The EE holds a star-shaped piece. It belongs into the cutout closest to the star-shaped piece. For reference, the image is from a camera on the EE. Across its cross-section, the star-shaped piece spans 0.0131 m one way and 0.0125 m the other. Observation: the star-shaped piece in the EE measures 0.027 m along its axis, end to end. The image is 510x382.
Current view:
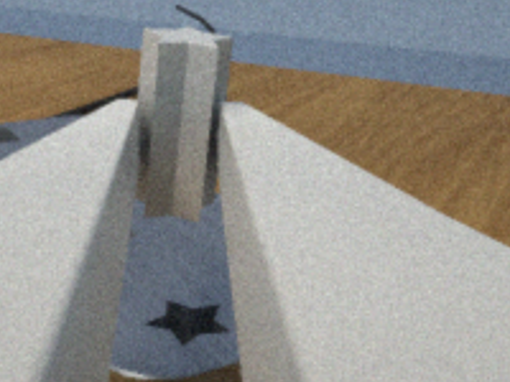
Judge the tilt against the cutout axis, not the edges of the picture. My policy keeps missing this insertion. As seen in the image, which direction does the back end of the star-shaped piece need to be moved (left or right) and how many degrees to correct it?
Left, 4 degrees

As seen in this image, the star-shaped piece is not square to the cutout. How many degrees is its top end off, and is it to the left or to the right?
4 degrees, to the right

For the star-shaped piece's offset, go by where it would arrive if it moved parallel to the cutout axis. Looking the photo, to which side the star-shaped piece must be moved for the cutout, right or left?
Right

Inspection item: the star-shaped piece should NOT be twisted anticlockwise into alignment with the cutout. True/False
False

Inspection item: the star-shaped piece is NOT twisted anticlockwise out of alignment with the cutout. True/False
True

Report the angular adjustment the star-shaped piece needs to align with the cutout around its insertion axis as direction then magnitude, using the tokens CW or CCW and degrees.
CCW 28

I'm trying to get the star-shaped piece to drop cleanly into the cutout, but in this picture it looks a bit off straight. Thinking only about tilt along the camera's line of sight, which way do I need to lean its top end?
Away from the camera

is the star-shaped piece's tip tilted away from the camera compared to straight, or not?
yes
